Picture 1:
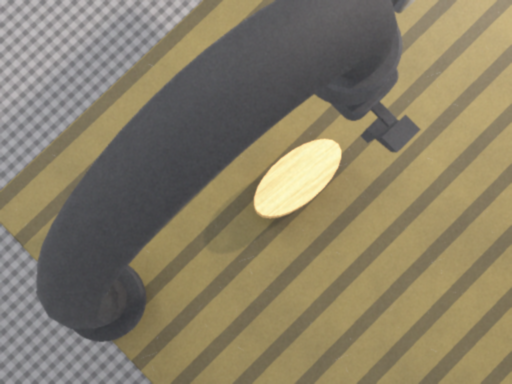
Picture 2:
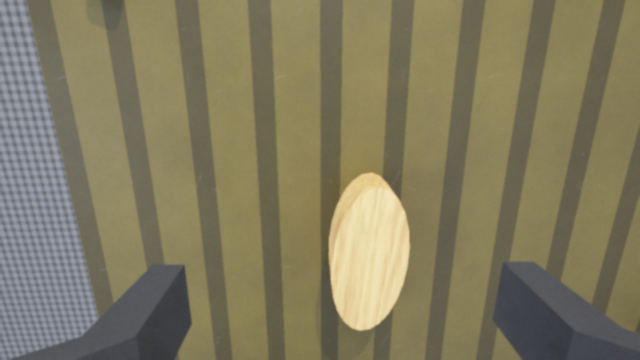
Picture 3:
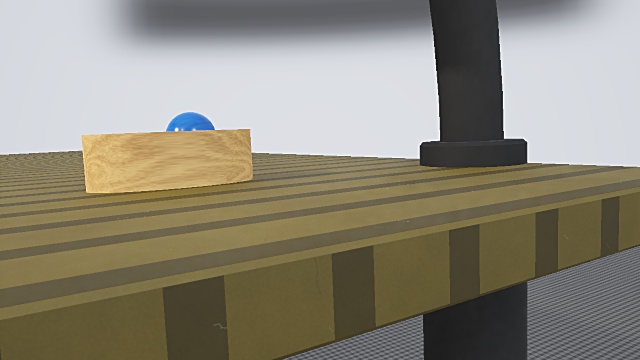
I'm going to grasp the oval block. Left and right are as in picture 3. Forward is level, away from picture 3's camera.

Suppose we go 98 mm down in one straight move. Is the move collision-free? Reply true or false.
true
